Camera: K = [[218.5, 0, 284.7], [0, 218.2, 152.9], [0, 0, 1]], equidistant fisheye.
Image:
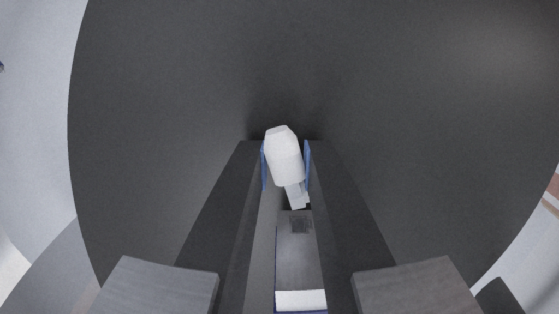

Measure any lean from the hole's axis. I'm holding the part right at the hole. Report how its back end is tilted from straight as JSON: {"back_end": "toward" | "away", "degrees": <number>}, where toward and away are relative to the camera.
{"back_end": "toward", "degrees": 2}
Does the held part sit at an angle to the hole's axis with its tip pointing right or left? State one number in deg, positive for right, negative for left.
+16
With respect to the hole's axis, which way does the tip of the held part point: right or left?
Right
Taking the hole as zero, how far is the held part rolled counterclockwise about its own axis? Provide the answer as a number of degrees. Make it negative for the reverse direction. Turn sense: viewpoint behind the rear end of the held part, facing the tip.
-1
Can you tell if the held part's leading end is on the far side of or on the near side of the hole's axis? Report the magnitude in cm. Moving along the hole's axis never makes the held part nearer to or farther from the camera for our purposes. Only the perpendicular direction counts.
Far side, 0.5 cm
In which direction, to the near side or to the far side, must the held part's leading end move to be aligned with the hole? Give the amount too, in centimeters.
Near side, 0.5 cm
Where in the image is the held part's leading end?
(298, 201)
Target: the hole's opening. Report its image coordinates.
(298, 224)
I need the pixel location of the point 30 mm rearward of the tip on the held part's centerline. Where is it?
(281, 148)
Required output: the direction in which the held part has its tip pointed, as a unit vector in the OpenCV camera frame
[0.27, 0.89, 0.37]
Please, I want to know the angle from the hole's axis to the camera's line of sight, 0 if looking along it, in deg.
49°
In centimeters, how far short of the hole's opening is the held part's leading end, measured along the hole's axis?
1.1 cm
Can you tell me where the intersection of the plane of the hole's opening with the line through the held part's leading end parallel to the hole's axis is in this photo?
(297, 218)
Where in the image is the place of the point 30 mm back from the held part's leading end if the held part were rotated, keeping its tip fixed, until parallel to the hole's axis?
(300, 145)
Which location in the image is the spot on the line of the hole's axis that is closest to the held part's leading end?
(299, 207)
